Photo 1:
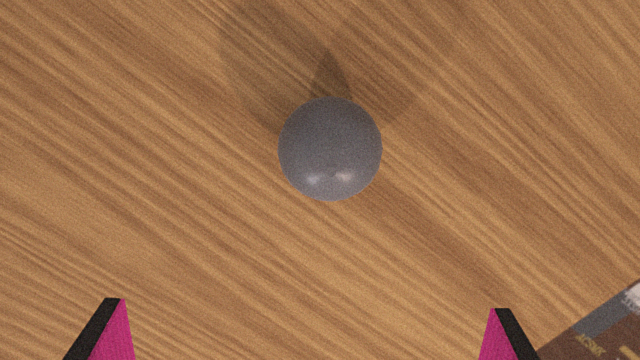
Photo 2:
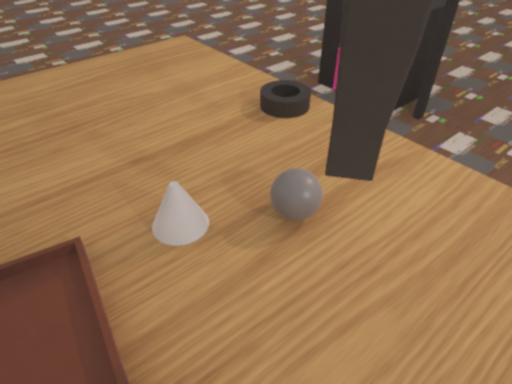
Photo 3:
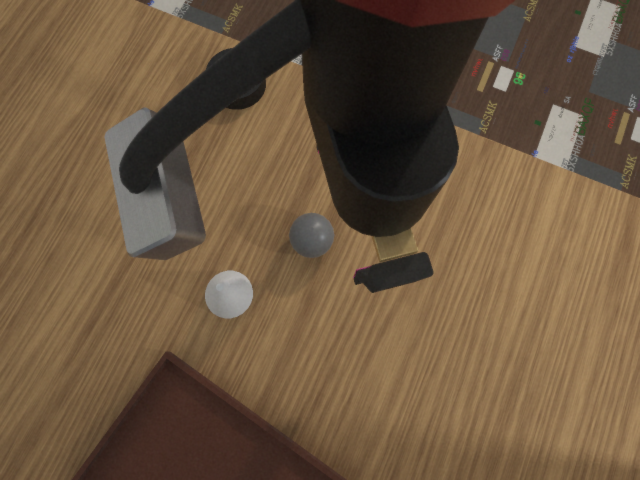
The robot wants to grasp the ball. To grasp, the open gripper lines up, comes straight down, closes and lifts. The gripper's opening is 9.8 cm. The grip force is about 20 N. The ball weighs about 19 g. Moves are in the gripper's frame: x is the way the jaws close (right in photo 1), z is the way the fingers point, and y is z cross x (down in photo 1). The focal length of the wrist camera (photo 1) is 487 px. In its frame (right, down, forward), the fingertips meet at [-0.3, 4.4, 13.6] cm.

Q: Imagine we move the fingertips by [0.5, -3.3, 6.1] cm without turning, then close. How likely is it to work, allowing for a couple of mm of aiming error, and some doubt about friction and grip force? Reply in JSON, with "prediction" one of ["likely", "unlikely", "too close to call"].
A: {"prediction": "too close to call"}
